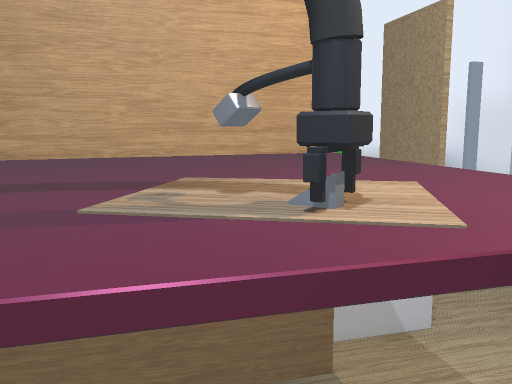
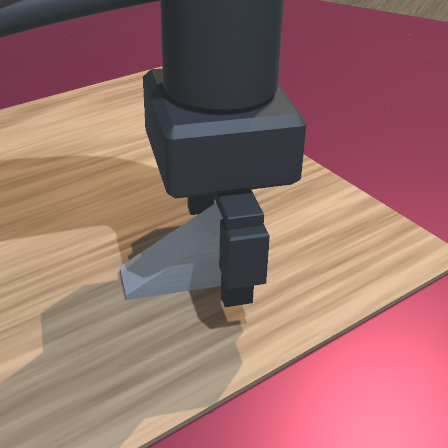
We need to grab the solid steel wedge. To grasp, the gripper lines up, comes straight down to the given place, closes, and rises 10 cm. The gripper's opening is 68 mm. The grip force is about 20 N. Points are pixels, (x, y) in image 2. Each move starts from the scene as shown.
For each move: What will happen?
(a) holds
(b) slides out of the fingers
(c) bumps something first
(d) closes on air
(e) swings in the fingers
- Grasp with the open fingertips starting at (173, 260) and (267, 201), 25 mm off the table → b
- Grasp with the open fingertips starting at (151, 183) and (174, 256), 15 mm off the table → c
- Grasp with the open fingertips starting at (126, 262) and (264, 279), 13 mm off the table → b
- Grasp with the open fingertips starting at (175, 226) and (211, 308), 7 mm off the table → a
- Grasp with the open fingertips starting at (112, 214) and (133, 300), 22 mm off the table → d
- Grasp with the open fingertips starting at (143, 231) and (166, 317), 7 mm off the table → a
